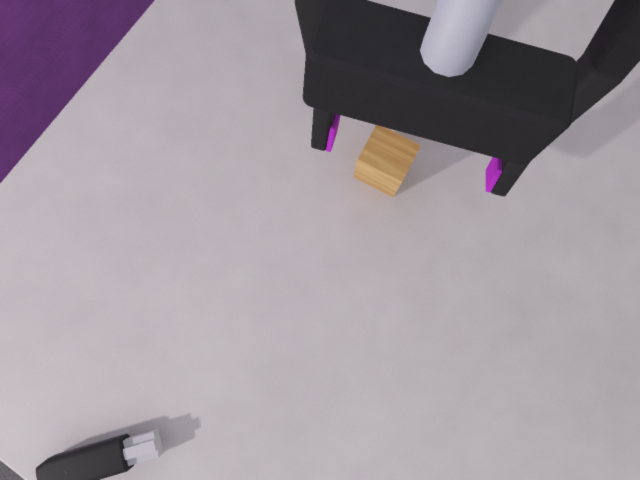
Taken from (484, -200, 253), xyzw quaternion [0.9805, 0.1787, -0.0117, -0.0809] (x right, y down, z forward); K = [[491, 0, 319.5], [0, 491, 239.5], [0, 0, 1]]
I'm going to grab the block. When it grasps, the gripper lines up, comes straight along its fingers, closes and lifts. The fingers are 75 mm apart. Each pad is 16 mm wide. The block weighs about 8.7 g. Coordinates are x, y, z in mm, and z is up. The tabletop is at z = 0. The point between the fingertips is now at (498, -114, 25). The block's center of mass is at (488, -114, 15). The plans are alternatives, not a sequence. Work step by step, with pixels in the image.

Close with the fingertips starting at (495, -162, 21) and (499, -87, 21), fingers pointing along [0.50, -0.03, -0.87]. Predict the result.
Open fingertips: (367, 254) and (426, 118)
Their height above the table: 21 mm
Way in: clear.
The fingers overlap it by 15 mm from their tips.
Width at the pads: 19 mm
Once gripped, the pads press on it head-on.
Weight: about 8.7 g
Center of mass: (385, 162)
The pads can hold that.
Answer: It's held firmly, and lifts cleanly.

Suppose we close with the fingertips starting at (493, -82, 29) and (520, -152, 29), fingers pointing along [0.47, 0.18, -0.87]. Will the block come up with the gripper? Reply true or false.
Open fingertips: (421, 97) and (427, 250)
Their height above the table: 29 mm
Way in: clear.
The fingers overlap it by 6 mm from their tips.
They meet a corner or a slope.
That's too steep for friction to hold.
Answer: false

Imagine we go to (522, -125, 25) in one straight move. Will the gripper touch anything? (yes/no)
Path of the gripper's tip: (409, 161) to (448, 200)
Height above the table: 25 mm to 25 mm
After 16 mm, a finger hits the block at (357, 162).
Answer: yes

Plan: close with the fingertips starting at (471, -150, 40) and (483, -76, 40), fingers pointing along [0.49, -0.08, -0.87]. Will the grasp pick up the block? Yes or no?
Open fingertips: (330, 202) and (410, 67)
Their height above the table: 40 mm
Way in: clear.
Between the pads: nothing. They close 8 mm short of it.
Answer: No
